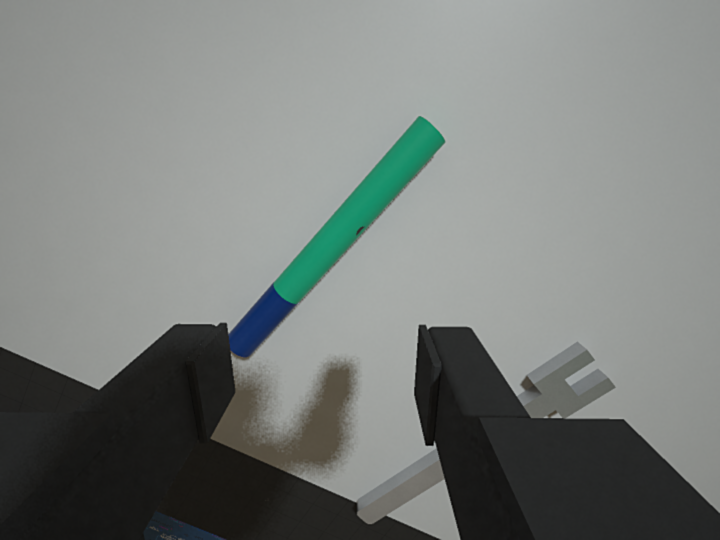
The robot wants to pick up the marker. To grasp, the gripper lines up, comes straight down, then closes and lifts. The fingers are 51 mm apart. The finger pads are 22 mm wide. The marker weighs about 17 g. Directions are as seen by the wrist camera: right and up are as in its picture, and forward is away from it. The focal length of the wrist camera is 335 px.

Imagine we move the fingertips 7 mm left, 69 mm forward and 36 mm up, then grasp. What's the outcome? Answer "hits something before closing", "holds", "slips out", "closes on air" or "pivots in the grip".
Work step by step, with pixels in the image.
Open fingertips: (272, 246) and (377, 247)
Their height above the table: 5 mm
Way in: clear.
The fingers overlap it by 12 mm from their tips.
Width at the pads: 34 mm
Once gripped, the pads press on it head-on.
Weight: about 17 g
Center of mass: (325, 248), 0 mm horizontally from the middle of where it's gripped
The pads can hold that.
Answer: holds

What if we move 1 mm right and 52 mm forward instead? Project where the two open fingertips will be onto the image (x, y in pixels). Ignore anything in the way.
(280, 326) and (398, 327)

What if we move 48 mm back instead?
(95, 452) and (475, 456)

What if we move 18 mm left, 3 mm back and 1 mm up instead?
(159, 355) and (349, 357)

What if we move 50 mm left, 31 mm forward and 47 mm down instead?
(128, 463) and (266, 464)

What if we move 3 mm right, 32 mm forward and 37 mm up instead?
(272, 235) and (408, 236)

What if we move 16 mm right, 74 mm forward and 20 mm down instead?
(321, 358) and (423, 359)

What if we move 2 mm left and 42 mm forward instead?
(268, 330) and (394, 331)
